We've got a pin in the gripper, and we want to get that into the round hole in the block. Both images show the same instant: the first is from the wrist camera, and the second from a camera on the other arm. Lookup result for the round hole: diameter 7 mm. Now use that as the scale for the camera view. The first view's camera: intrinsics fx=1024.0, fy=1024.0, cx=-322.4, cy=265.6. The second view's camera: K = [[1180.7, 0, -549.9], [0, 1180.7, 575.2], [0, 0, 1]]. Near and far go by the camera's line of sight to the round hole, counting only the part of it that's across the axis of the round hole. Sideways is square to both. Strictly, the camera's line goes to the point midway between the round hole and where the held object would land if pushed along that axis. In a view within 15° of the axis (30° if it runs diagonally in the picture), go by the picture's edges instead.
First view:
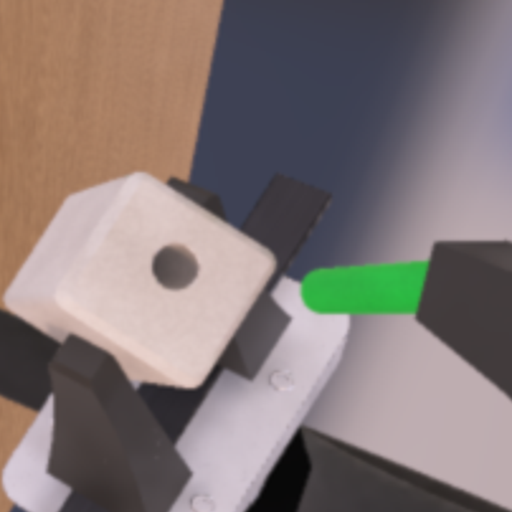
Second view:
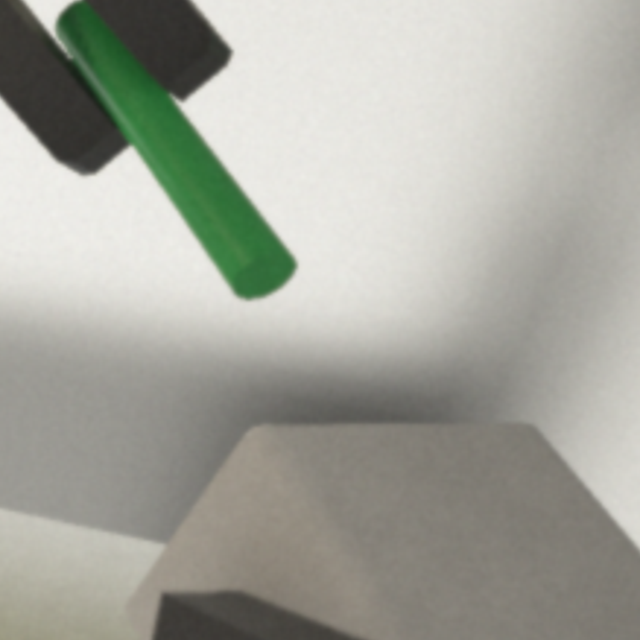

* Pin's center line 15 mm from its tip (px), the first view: (402, 288)
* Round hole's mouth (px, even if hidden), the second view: (327, 516)
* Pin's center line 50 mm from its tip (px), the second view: (89, 35)
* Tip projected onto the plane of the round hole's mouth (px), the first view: (227, 296)
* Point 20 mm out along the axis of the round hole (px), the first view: (244, 259)
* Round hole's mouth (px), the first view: (176, 267)

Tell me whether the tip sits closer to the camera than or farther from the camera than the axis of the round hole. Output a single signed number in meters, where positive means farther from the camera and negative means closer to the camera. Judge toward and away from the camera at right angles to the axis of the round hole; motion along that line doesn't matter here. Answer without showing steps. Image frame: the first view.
+0.007

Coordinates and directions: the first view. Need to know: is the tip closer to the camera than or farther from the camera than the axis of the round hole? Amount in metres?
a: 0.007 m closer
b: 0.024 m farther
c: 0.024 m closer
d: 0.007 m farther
d
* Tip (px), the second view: (264, 276)
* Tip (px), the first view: (323, 291)
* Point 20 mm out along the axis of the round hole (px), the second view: (235, 373)
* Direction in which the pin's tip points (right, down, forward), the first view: [0.03, 0.05, 1.00]
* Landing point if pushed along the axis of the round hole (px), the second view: (389, 449)

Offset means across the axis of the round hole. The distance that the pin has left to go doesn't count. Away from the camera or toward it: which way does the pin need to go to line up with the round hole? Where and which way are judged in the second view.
away

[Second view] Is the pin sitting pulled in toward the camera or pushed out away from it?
Pulled in toward the camera, 6 mm.

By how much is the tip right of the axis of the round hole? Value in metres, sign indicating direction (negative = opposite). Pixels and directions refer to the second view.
+0.007

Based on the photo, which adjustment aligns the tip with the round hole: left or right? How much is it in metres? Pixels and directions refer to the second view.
Left, 0.007 m
